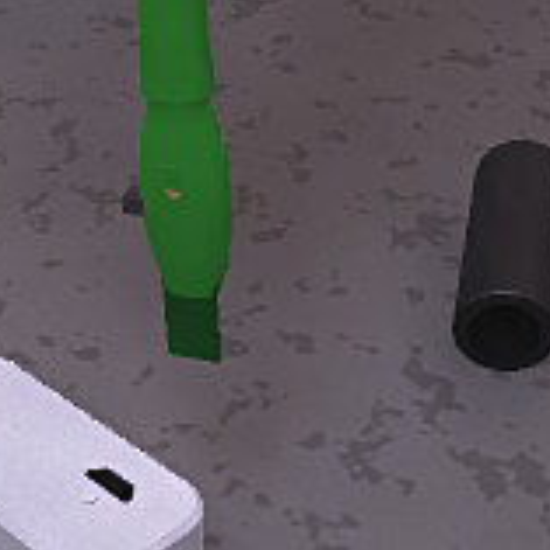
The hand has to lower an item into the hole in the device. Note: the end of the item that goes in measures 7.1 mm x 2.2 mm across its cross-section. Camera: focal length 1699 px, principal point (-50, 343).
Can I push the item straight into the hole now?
No. Tilt the item's tail end 4.3° right and 6.4° towards the camera, pivoting on its bottom. Turn it 21.2° clockwise, as seen from its tail end. Shift the item 10.8 mm left. Then guide it straight in.
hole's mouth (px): (112, 482)
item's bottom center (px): (197, 354)
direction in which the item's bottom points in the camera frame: [0.14, 0.85, 0.52]
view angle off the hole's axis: 47.0°
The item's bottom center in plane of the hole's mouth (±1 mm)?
no
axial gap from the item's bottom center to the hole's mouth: 21.7 mm
